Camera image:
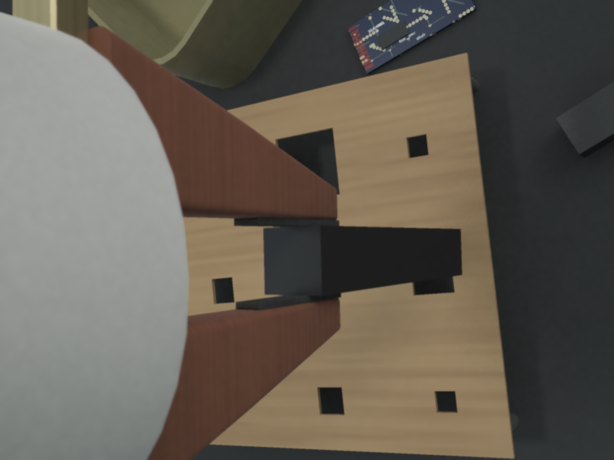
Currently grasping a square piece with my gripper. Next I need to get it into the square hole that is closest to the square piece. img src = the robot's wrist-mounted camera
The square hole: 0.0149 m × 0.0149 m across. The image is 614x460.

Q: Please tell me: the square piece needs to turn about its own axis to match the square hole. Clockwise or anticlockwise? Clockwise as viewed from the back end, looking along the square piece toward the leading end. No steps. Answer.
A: anticlockwise
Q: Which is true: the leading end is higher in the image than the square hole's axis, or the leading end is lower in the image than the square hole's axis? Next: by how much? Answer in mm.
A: 6.3 mm higher
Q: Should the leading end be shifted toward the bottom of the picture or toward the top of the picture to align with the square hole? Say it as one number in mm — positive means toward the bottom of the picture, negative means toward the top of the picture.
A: 6.3
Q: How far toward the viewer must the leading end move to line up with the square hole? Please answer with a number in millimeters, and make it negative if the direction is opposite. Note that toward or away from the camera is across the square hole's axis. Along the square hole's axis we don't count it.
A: -9.6
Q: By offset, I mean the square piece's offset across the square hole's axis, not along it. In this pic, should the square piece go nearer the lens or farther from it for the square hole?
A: Farther
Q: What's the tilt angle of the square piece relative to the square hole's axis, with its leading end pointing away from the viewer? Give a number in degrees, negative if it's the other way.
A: -4
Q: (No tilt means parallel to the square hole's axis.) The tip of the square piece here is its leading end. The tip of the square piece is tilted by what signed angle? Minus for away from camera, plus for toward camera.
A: +4°
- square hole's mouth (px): (431, 272)
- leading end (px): (439, 252)
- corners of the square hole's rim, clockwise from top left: (408, 253), (449, 249), (454, 292), (413, 295)
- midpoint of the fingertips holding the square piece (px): (329, 258)
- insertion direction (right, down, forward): [0.47, 0.00, 0.88]
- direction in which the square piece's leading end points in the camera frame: [0.53, 0.01, 0.85]
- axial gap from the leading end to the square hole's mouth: 17.0 mm
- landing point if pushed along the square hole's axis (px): (454, 250)
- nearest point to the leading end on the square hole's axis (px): (414, 276)
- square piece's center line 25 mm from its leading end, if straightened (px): (412, 255)
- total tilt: 4°
